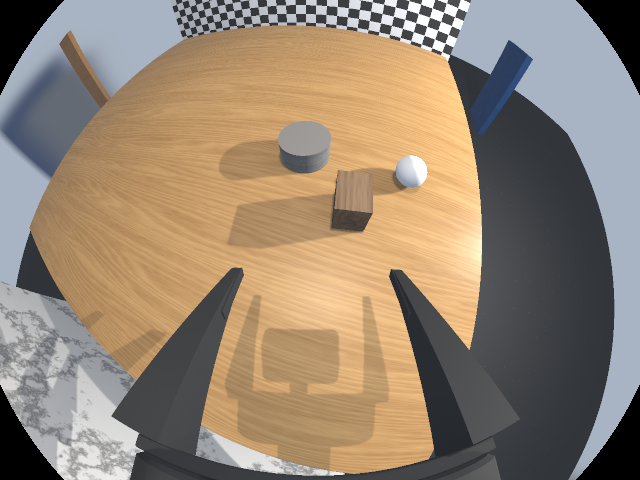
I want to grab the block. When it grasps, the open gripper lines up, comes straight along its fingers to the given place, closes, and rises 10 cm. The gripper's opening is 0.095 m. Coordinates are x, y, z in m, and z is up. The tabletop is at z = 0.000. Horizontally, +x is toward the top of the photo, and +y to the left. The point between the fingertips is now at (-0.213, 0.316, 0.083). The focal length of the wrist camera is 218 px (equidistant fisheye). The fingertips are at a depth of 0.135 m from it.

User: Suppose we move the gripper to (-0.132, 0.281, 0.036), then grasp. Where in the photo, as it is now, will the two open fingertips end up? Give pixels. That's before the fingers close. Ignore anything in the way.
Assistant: (303, 199) and (398, 202)

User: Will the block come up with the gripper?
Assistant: Yes
